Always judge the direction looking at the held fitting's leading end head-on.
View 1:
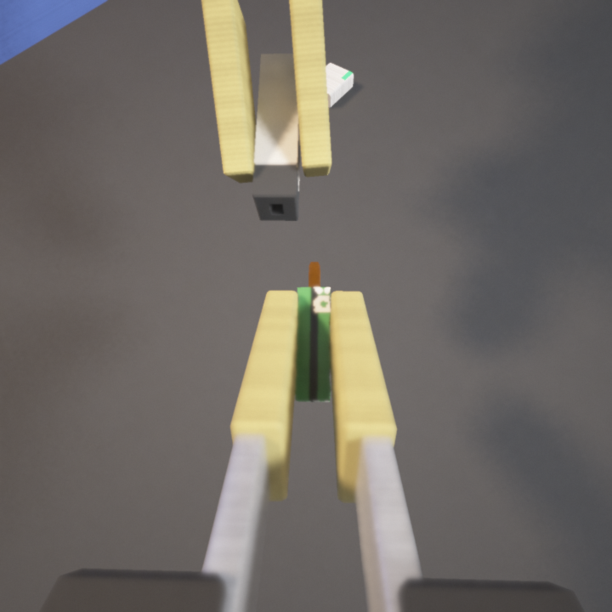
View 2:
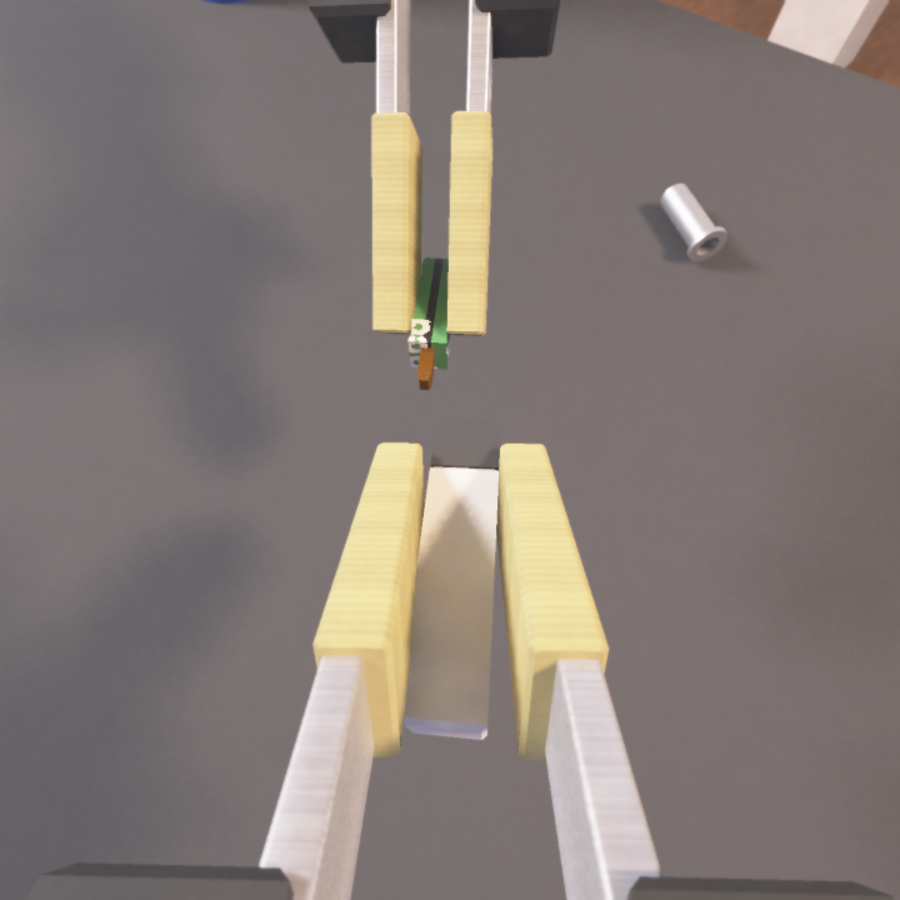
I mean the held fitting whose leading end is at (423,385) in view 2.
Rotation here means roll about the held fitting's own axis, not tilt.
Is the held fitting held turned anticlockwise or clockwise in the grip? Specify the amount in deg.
Clockwise, 3 degrees
